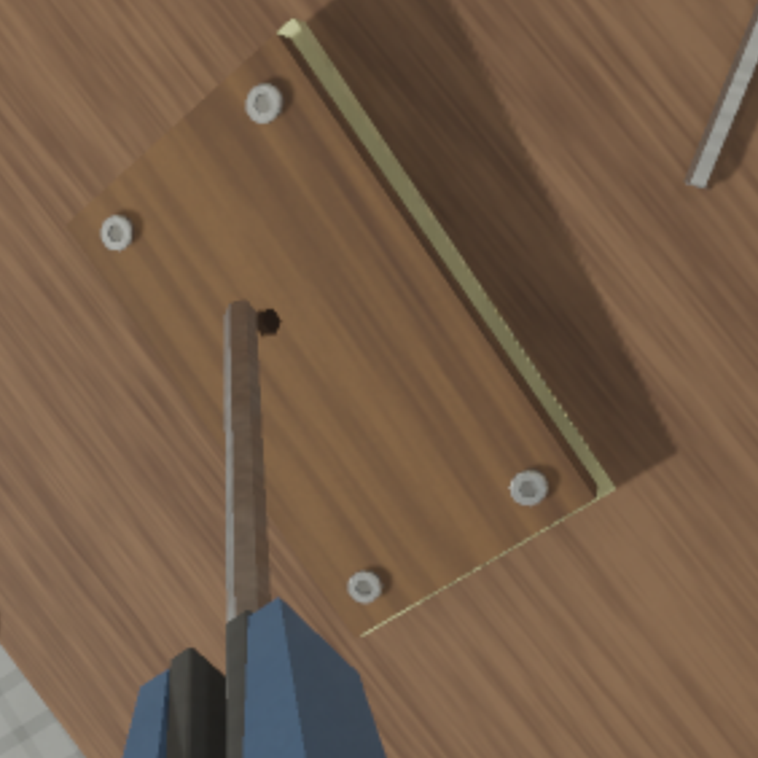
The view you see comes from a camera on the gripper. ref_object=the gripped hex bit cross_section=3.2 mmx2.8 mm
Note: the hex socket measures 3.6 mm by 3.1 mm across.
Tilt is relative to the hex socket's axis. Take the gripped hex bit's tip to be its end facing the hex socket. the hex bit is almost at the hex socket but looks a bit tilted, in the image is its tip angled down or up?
its tip is angled up.

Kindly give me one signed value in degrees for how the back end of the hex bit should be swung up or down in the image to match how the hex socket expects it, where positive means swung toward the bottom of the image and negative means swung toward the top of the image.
-18°
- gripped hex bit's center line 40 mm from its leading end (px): (246, 543)

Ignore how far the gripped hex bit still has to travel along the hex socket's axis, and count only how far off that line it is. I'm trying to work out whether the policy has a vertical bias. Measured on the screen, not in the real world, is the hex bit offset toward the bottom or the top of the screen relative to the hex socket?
Top

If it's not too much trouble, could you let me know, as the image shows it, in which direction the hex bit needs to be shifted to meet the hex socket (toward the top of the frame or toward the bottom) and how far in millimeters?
Toward the bottom of the frame, 5.6 mm
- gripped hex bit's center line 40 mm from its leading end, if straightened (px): (88, 374)
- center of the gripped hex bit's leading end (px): (240, 312)
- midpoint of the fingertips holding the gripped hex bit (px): (247, 667)
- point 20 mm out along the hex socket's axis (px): (222, 343)

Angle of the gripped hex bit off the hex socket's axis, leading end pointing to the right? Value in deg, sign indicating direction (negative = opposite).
-17

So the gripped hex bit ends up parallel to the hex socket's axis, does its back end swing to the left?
yes
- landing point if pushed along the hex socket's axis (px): (322, 279)
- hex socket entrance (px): (267, 322)
